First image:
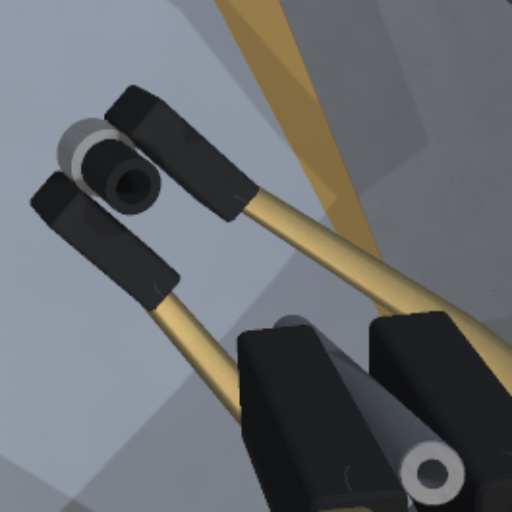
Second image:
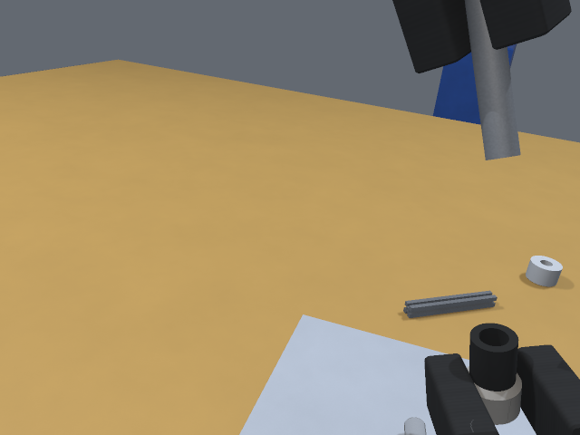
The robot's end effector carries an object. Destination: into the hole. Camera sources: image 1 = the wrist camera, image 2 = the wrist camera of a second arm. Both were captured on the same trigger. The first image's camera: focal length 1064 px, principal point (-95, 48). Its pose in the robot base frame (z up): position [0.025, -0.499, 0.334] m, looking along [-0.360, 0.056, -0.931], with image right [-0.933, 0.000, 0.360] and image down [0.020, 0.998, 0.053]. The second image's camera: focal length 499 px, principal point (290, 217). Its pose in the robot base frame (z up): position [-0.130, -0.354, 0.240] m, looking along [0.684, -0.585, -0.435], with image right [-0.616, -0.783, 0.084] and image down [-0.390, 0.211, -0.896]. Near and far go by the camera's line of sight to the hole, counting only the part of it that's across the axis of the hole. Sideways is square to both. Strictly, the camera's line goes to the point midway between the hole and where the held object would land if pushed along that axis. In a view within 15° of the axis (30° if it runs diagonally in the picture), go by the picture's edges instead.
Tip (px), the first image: (293, 336)
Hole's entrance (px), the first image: (133, 187)
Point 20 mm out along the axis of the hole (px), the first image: (182, 226)
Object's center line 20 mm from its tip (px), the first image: (337, 379)
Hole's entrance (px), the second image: (493, 337)
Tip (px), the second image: (502, 157)
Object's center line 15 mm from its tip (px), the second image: (493, 82)
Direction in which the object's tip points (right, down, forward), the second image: [0.15, 0.99, 0.06]
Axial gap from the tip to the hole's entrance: 5.0 cm
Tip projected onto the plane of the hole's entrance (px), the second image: (494, 354)
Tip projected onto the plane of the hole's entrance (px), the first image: (148, 213)
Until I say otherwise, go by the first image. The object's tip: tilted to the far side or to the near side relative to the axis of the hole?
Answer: Far side
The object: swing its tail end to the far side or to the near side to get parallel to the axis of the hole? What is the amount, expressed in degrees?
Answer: 21° to the far side
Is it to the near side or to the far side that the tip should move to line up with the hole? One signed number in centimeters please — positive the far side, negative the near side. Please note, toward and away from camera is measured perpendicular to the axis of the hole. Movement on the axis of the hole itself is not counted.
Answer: -0.6
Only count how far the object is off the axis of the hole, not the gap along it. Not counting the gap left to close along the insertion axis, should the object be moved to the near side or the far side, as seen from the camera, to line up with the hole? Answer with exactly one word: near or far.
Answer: near
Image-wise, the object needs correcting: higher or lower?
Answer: Higher
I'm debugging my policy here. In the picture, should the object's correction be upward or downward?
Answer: Upward
